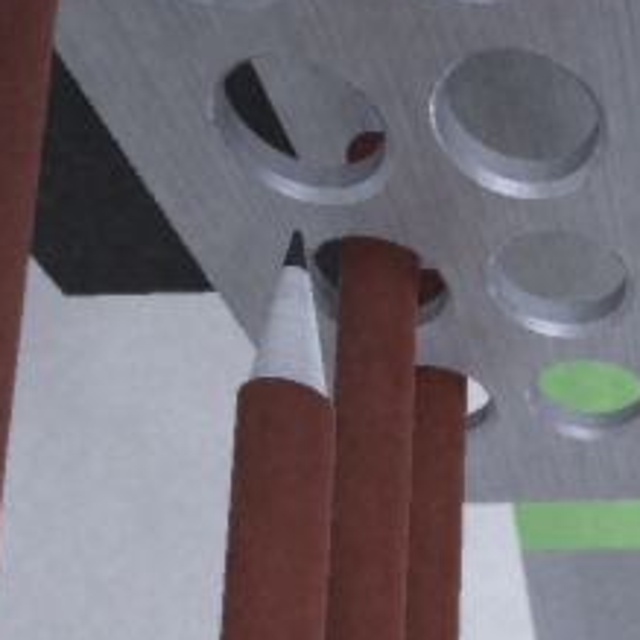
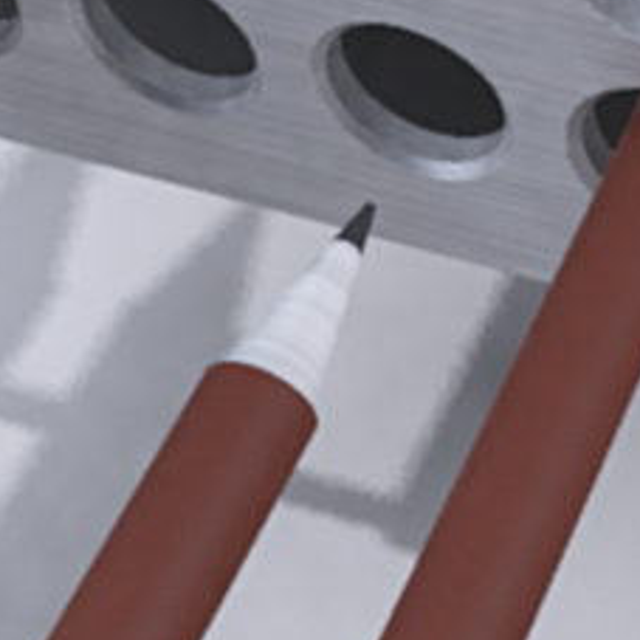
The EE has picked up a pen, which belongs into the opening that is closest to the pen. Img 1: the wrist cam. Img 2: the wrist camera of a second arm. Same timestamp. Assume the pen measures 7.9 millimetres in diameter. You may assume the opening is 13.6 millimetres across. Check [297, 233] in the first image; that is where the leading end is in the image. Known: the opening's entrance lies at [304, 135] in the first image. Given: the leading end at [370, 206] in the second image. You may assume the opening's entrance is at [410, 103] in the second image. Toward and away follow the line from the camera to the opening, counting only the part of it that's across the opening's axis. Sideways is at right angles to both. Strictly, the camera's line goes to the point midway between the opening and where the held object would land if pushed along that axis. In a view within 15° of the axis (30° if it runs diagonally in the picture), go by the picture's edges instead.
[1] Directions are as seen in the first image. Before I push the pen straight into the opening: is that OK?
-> Yes. It's lined up and straight, so guide it straight in.
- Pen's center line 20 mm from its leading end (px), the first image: [285, 439]
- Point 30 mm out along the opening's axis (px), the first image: [284, 442]
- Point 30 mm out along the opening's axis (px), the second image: [216, 443]
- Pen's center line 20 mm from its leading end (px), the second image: [238, 439]
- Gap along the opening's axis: 9 mm
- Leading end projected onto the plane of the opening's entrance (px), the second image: [424, 111]
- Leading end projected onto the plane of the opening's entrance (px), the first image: [303, 144]
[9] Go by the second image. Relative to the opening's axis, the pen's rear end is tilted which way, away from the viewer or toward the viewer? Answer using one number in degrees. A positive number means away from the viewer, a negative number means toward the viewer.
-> 0
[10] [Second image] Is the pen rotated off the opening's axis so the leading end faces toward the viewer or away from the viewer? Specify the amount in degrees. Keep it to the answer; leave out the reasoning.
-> 0 degrees
